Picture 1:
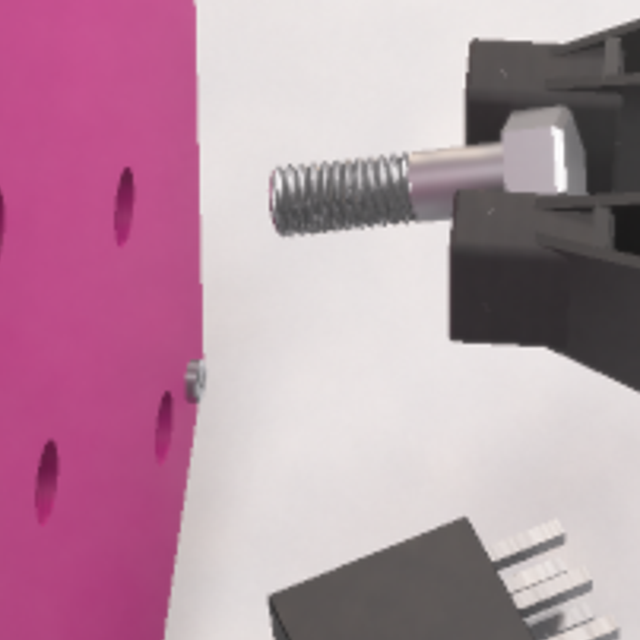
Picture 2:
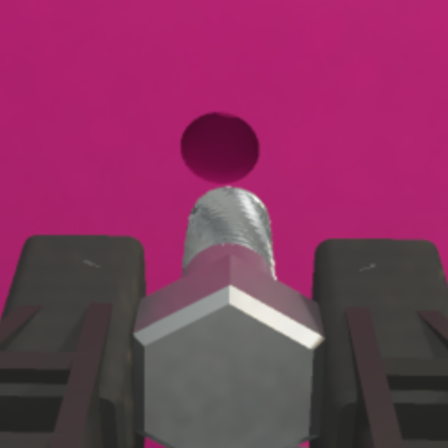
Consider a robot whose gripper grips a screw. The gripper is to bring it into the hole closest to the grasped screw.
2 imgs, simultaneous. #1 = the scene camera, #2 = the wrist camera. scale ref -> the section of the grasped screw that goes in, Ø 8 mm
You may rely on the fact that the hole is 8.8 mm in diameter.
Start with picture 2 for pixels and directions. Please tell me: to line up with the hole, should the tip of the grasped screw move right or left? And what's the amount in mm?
2 mm left
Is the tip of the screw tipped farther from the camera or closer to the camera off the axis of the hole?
Farther
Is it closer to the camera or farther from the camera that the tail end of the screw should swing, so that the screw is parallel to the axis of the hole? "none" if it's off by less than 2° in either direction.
Farther
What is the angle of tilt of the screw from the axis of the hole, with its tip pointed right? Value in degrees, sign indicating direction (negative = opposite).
-2.6
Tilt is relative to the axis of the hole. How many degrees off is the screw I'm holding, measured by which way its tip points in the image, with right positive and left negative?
-2.6°
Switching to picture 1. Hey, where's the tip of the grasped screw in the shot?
(278, 202)
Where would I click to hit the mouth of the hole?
(124, 207)
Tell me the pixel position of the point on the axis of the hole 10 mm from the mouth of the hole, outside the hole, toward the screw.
(215, 213)
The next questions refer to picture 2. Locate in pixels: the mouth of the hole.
(219, 148)
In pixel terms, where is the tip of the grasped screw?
(228, 224)
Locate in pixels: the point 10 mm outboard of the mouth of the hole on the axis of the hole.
(211, 191)
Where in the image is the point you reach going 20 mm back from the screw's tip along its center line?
(228, 309)
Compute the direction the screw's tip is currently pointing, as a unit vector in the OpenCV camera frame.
[0.03, -0.33, 0.94]
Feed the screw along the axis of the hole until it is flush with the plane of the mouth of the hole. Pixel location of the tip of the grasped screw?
(240, 149)
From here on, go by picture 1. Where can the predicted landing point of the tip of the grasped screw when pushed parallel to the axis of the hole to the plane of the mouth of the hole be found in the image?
(128, 191)
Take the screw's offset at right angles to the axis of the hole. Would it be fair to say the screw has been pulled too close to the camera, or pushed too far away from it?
pushed
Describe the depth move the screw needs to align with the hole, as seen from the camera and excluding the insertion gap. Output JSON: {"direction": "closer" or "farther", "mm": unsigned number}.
{"direction": "closer", "mm": 1}
